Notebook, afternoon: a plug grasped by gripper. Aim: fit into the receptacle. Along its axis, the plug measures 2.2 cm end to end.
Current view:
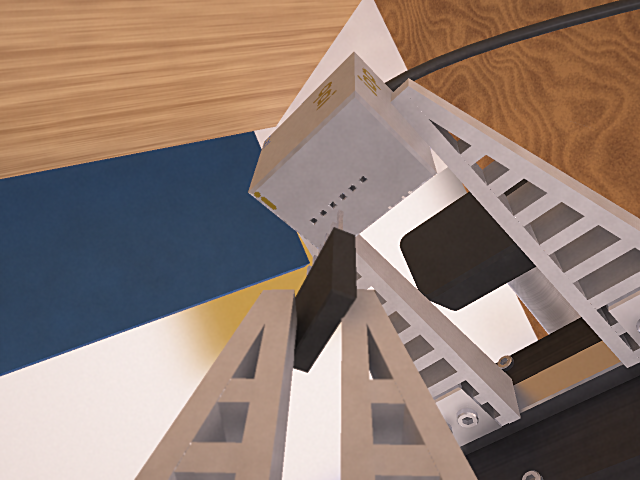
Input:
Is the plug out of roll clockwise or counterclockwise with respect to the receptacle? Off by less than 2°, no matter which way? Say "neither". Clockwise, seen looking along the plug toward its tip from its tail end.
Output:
counterclockwise
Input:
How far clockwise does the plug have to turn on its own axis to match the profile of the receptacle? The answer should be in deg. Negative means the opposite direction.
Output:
21
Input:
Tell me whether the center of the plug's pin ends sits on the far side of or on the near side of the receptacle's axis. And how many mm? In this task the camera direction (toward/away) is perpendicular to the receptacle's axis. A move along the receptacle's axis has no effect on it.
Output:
far side, 1.8 mm
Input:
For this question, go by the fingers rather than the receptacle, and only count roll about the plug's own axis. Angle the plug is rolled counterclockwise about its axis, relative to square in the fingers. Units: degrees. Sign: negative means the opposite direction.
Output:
-26
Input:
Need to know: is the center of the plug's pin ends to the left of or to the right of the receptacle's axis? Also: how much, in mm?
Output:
left, 2.0 mm
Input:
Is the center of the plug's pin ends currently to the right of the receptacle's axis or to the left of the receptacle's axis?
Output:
left
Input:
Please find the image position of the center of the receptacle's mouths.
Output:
(337, 201)
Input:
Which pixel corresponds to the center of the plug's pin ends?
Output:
(324, 240)
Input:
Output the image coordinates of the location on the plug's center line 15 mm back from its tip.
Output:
(321, 300)
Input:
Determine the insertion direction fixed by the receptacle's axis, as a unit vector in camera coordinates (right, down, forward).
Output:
[0.05, -0.58, 0.81]
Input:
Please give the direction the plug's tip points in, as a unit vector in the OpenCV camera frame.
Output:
[0.04, -0.58, 0.81]
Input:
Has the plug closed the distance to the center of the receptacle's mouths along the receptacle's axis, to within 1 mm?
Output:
no
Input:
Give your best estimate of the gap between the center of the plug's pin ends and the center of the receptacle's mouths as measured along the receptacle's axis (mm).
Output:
10.2 mm
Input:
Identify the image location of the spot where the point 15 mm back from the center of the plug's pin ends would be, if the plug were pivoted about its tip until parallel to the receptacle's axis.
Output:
(320, 300)
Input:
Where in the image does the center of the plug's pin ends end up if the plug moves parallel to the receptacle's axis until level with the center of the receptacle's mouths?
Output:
(326, 208)
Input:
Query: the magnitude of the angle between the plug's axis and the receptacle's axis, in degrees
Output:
0°
